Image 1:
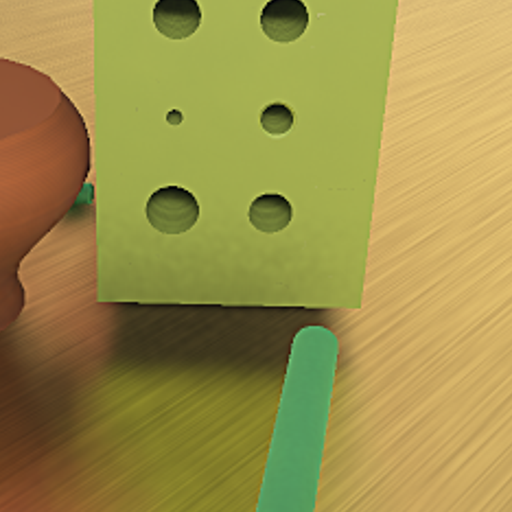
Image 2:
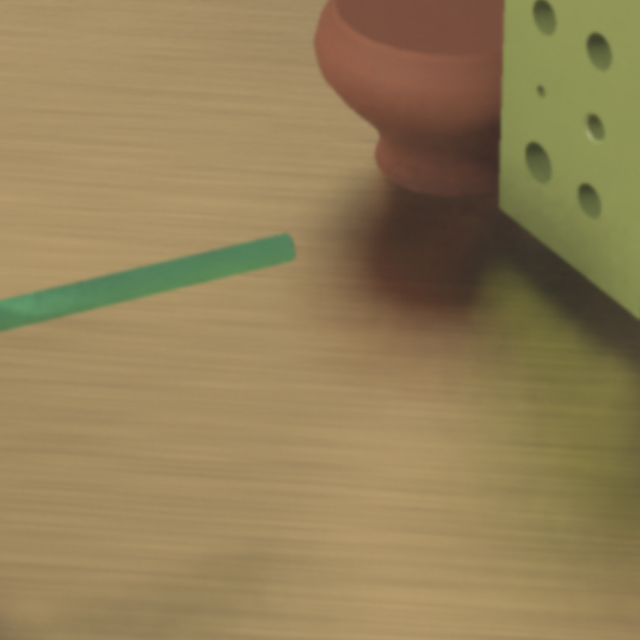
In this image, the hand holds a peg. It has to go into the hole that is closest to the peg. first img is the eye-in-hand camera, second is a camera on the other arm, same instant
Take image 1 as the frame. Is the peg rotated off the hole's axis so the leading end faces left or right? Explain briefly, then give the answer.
Leading end at (316, 343)
20 mm back along its center line: (294, 462)
If it were straight, that would be at (338, 466)
The difference has a component of 43.0 px left
At about 11.43 px/mm, that's 43.0 / 11.43 = 3.8 mm
Its rear end leans asin(3.8 / 20) = 11° that way, so its leading end points right
Final answer: Right

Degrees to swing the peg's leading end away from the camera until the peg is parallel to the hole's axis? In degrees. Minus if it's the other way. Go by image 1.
-3
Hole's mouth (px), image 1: (277, 120)
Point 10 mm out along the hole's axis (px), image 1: (281, 145)
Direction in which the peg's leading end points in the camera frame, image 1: [0.19, -0.47, 0.86]
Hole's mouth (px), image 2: (594, 128)
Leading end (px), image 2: (291, 246)
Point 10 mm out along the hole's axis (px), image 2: (550, 144)
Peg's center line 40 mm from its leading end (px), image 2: (33, 307)
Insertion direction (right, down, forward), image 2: [0.79, -0.28, 0.54]
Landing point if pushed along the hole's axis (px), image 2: (593, 133)
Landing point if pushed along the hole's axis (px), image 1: (276, 126)
